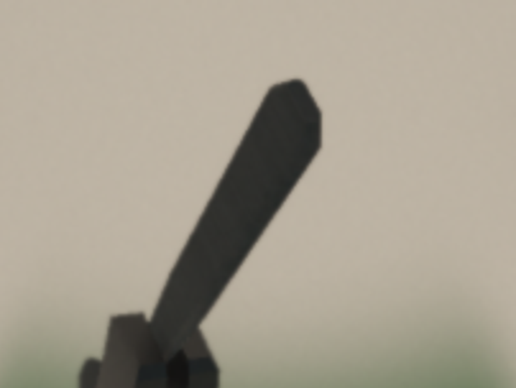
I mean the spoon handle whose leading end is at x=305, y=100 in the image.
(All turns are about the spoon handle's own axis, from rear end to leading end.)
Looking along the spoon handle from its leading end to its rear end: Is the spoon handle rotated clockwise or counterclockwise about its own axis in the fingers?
counterclockwise
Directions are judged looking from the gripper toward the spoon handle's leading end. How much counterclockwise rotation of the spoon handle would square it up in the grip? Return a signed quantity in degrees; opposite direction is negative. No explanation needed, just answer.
+14
